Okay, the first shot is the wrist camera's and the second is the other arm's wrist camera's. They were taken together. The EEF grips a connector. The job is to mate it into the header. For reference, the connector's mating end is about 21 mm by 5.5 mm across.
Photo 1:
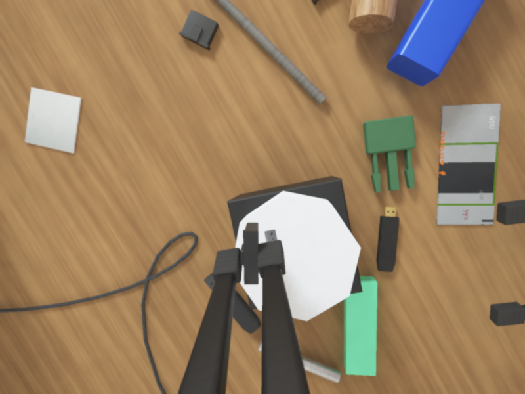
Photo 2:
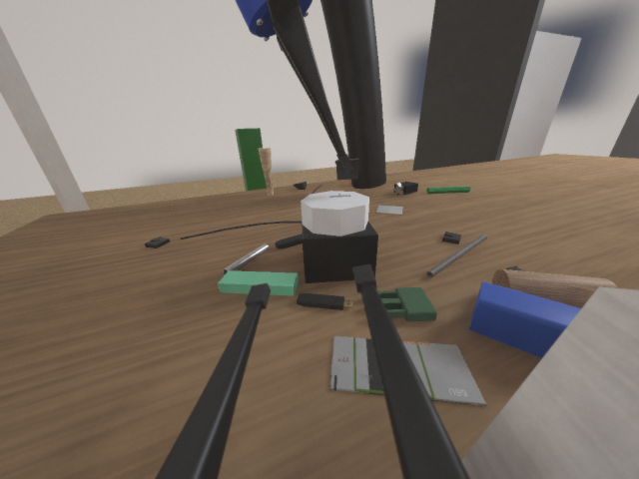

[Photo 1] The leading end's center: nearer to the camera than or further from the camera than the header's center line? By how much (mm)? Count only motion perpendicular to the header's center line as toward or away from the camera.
4 mm nearer
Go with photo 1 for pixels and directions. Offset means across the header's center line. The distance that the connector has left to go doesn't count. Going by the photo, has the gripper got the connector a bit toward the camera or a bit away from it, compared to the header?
A bit toward the camera, 4 mm.
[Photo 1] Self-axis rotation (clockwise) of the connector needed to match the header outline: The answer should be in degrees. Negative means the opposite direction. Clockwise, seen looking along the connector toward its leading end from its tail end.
-11.2
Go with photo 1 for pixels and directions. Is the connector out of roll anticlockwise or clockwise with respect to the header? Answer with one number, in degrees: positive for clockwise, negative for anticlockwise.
+11.2
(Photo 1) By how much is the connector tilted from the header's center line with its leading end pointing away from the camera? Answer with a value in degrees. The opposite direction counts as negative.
-1.1
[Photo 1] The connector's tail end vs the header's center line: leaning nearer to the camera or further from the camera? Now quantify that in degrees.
1.1 degrees further
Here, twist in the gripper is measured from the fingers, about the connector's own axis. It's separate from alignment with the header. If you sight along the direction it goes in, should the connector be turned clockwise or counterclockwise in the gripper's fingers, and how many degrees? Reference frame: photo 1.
Counterclockwise, 11.4 degrees
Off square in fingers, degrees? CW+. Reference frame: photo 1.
+11.4°
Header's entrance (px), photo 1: [273, 250]
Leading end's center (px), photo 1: [252, 244]
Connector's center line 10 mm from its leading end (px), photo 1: [251, 251]
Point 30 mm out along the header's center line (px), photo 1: [269, 270]
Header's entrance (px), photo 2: [340, 196]
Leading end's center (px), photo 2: [347, 178]
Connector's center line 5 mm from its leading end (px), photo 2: [347, 173]
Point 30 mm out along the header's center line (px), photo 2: [340, 164]
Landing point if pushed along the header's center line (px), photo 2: [347, 193]
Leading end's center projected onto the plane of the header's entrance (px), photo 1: [256, 236]
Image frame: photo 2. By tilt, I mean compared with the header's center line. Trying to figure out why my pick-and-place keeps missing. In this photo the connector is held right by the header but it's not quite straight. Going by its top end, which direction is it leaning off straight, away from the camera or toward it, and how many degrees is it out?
Toward the camera, 4.8°
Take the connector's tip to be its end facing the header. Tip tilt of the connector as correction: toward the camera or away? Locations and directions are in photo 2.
As correction, the tip should be tilted 4.8° toward the camera.
